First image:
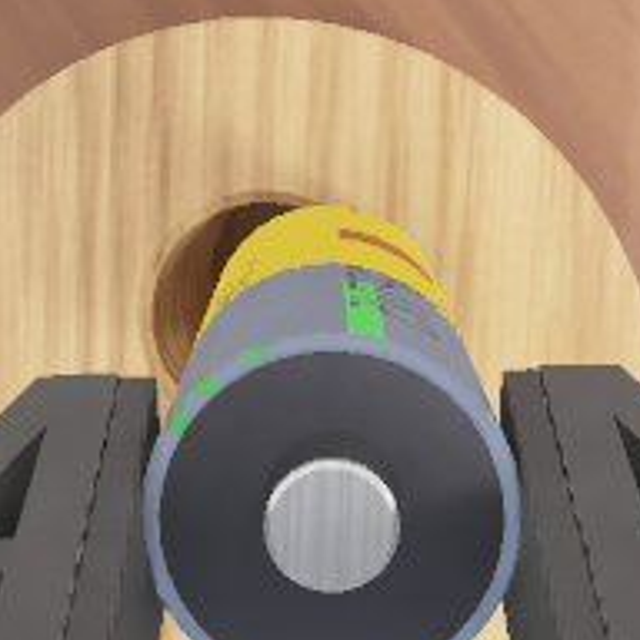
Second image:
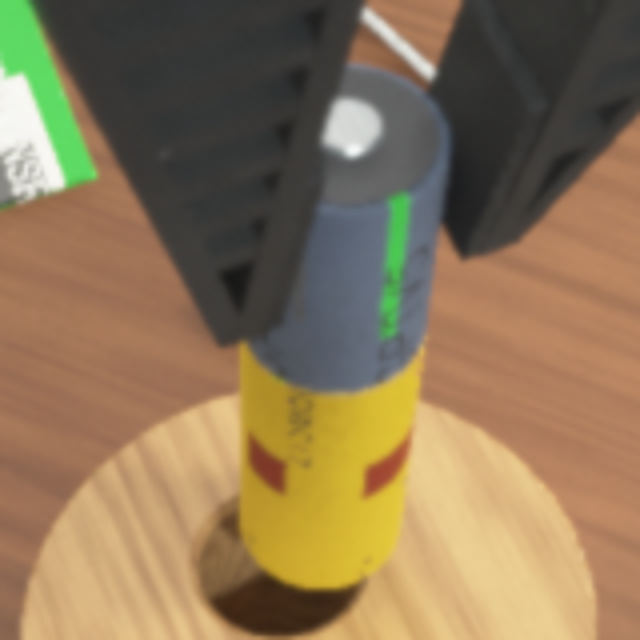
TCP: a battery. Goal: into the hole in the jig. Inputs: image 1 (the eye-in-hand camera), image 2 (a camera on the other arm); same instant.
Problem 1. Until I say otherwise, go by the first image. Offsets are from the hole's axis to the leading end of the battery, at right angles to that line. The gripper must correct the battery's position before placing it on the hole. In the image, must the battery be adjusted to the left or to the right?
To the left

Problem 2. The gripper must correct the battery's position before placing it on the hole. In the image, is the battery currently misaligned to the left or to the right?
To the right

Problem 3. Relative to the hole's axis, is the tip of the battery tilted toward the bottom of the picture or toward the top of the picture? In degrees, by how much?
up, 1.6 degrees

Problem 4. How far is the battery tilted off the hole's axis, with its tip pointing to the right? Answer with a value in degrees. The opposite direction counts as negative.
-4.1
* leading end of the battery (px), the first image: (327, 318)
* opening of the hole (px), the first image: (264, 318)
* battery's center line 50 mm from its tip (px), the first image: (330, 453)
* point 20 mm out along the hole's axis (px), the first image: (236, 351)
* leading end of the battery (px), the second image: (320, 520)
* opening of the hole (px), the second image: (279, 561)
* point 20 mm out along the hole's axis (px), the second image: (269, 465)
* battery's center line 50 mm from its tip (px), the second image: (339, 240)
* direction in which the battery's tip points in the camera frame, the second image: [-0.05, 0.43, 0.90]
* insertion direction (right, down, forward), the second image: [0.02, 0.43, 0.90]
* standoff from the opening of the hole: 4.1 mm
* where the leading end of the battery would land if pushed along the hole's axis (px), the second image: (321, 539)
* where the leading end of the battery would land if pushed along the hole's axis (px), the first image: (331, 312)
